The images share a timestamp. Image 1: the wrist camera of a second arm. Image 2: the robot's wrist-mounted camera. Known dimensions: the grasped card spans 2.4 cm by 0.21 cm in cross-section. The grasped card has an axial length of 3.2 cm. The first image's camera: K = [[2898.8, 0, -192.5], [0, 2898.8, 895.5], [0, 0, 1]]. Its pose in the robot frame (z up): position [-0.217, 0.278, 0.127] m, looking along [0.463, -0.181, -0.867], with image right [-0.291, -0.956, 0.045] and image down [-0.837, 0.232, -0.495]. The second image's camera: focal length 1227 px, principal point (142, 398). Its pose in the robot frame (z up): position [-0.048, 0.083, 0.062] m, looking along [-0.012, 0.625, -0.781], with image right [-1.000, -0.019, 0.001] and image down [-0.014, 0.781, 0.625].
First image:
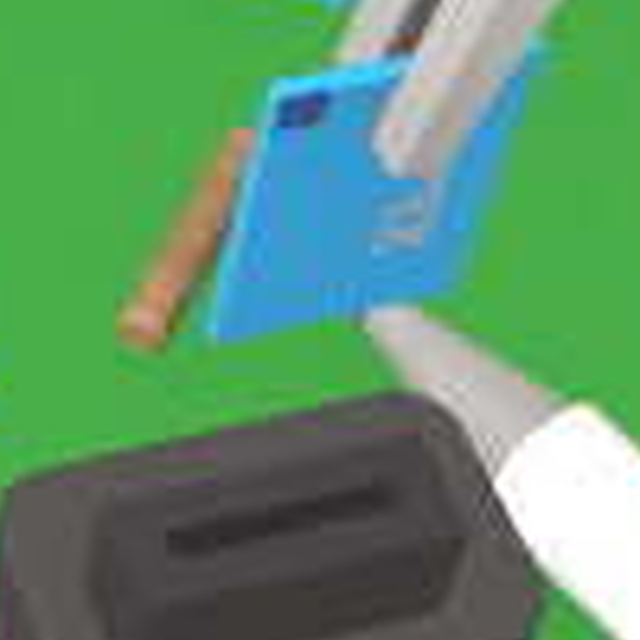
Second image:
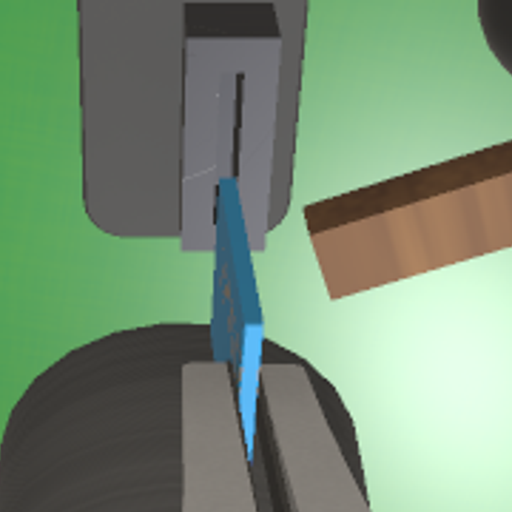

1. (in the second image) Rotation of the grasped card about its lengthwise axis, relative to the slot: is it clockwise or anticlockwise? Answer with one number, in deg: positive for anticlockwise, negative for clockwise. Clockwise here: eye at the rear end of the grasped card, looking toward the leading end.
0
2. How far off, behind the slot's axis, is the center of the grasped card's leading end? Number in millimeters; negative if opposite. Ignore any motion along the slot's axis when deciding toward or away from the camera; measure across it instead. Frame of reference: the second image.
+0.2
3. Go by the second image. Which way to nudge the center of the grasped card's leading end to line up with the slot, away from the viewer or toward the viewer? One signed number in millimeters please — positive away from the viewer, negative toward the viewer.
-0.2
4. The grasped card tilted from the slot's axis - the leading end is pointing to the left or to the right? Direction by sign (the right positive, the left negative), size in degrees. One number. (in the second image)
-2
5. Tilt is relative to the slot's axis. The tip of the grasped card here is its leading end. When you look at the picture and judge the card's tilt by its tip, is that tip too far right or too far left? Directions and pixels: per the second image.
The tip is too far left.
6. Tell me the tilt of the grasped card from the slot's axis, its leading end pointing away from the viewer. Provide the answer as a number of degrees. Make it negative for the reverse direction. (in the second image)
-1
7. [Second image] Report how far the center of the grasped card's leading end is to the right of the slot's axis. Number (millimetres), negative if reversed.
-2.4
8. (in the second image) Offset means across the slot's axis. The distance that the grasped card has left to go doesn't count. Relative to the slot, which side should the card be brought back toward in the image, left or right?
Right
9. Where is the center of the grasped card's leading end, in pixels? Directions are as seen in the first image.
(329, 310)
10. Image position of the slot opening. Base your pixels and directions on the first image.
(286, 518)
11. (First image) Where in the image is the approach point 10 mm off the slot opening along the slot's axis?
(305, 456)
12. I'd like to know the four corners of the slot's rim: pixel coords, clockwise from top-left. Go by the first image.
(163, 533), (393, 478), (407, 504), (175, 560)
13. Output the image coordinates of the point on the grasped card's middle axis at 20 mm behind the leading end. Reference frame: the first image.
(377, 162)
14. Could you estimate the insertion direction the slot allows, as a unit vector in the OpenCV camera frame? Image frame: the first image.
[-0.04, 0.50, 0.87]
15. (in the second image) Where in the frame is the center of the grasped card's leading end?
(222, 257)
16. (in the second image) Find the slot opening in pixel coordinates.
(228, 151)
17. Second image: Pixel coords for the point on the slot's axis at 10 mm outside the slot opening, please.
(231, 184)
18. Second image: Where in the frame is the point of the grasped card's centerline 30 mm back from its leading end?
(245, 399)
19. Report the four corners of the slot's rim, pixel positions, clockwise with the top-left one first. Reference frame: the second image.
(220, 72), (244, 72), (235, 224), (213, 224)
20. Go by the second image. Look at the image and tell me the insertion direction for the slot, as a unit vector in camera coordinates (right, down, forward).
[0.00, -0.62, 0.78]
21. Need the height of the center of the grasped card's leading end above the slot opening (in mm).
28.9 mm
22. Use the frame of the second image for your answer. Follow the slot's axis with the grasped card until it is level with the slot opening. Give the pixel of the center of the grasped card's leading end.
(212, 155)
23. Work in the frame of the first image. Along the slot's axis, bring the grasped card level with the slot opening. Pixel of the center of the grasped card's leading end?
(271, 502)
